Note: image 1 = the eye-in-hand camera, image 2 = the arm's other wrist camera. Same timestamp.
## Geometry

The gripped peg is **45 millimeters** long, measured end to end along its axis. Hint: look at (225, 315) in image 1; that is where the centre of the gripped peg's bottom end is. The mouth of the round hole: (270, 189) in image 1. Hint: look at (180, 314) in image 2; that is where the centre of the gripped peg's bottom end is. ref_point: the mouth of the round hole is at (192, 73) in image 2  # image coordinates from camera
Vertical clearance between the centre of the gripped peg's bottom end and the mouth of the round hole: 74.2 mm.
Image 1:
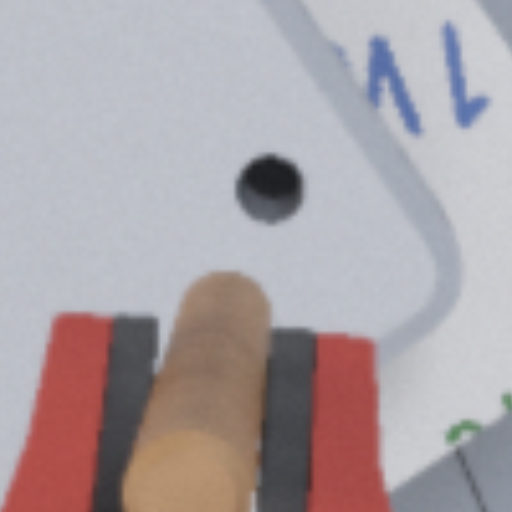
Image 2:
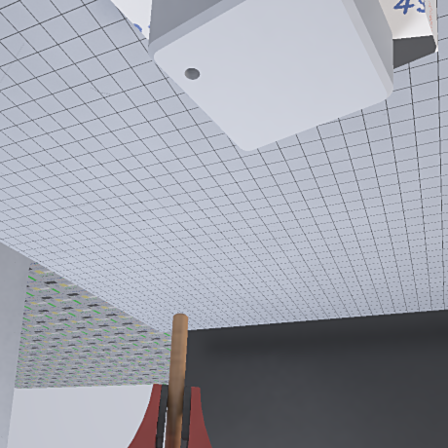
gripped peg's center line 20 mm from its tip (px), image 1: (211, 382)
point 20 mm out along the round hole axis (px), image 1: (266, 219)
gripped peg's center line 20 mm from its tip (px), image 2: (176, 387)
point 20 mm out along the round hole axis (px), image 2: (188, 134)
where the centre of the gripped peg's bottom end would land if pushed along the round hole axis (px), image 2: (195, 76)
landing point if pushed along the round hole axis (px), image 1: (254, 173)

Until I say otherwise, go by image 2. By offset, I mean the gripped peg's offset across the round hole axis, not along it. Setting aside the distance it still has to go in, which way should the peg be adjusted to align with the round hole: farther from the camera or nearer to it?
Nearer

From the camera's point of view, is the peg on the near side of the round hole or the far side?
The far side.

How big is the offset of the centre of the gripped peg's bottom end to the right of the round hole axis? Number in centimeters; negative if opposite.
0.1

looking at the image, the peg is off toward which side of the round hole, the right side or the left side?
the right side
